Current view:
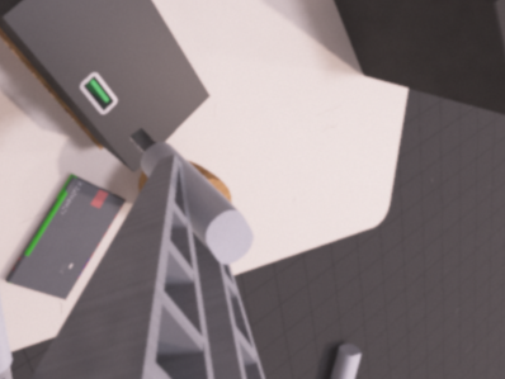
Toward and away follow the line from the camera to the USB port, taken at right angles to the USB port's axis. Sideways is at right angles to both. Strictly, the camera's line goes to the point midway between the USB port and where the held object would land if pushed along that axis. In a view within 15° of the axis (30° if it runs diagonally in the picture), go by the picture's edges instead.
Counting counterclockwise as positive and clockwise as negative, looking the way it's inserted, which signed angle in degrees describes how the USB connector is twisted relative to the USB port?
-4°

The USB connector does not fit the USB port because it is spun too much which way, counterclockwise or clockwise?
clockwise

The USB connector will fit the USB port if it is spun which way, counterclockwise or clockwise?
counterclockwise

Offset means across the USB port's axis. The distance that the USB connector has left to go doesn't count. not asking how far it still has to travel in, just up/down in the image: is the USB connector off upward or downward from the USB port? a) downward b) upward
a

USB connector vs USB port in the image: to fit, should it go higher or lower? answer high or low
high

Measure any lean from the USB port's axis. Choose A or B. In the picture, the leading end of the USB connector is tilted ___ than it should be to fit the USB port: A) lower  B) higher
B

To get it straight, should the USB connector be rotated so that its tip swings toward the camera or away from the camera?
Toward the camera

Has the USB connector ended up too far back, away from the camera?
Yes

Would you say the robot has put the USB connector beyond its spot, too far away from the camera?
Yes
